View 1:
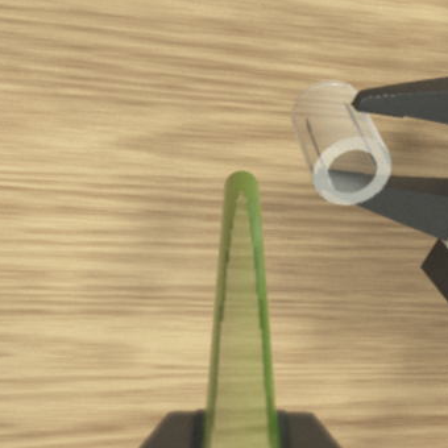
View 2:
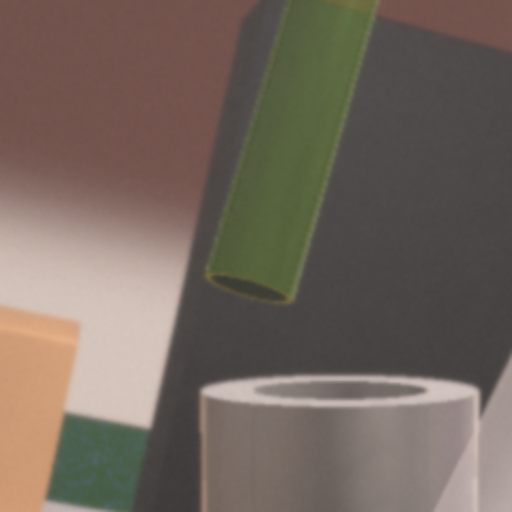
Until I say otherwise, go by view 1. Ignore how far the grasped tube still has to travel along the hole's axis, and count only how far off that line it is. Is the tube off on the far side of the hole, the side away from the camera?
No
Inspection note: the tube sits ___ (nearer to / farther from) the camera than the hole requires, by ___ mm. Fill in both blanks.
Nearer to, 12.3 mm
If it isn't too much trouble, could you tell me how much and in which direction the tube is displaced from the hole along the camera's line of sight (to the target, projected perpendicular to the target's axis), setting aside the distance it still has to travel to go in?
12.3 mm toward the camera
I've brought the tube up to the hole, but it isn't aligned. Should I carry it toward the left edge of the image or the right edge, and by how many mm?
The right edge, 30.1 mm
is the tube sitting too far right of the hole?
no
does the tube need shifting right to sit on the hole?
yes
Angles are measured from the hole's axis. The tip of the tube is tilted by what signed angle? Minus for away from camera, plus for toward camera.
-21°
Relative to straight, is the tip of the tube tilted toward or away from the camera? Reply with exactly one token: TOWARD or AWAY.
AWAY
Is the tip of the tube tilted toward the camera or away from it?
away
